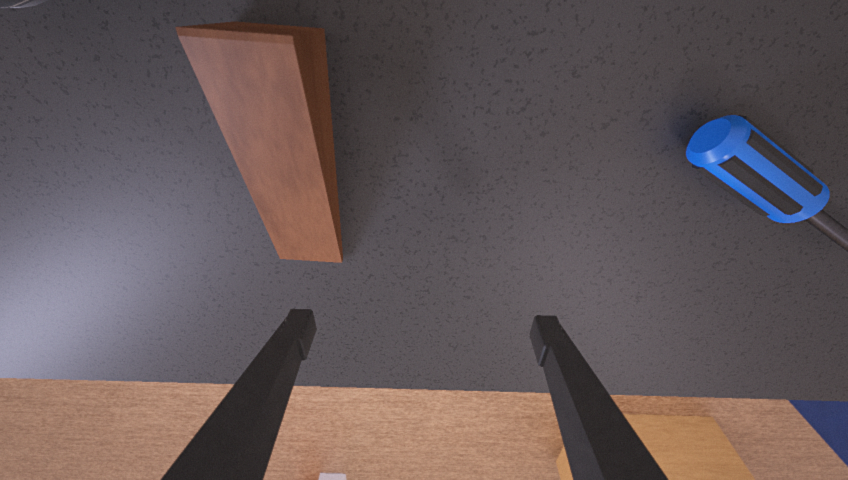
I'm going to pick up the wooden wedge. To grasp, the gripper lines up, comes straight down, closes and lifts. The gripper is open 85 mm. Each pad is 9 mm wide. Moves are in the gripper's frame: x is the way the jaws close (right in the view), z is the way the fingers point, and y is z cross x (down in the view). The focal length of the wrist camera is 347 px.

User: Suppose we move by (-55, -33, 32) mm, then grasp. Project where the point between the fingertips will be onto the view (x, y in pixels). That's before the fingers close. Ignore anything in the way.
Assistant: (294, 205)

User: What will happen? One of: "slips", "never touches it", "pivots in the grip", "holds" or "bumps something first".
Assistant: holds
